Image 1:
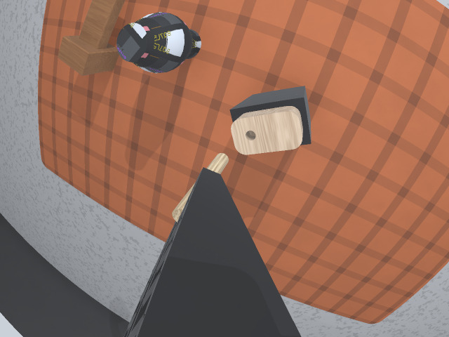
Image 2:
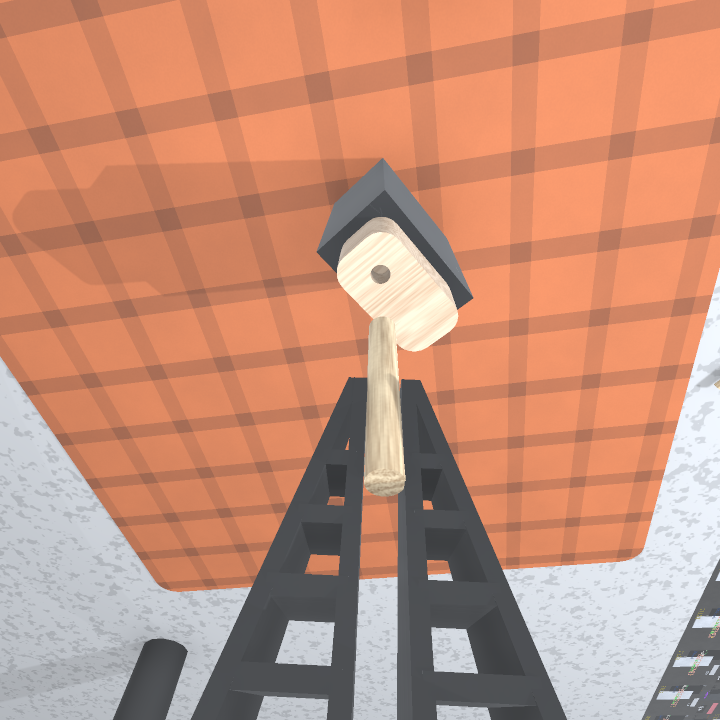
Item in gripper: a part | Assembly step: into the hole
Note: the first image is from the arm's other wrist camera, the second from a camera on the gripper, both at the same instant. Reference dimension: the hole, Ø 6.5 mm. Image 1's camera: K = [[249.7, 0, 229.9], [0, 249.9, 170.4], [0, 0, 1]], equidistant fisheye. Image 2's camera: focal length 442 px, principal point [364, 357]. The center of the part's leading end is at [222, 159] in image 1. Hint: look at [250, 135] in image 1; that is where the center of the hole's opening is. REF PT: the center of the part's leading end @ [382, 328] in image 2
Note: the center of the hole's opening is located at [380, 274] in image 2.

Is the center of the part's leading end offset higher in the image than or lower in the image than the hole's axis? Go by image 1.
Higher
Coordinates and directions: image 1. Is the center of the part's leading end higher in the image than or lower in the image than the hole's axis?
Higher
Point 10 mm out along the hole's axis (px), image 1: [246, 140]
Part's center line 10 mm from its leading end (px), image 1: [215, 168]
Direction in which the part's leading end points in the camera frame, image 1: [0.26, -0.44, 0.86]
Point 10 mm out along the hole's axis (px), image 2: [380, 286]
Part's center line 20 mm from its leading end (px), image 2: [383, 379]
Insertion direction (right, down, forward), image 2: [0.03, -0.53, 0.85]
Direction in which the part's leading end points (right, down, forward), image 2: [0.02, -0.56, 0.83]
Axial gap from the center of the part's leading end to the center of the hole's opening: 44.9 mm
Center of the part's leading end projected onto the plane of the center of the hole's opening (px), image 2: [381, 262]
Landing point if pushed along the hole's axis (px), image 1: [245, 132]
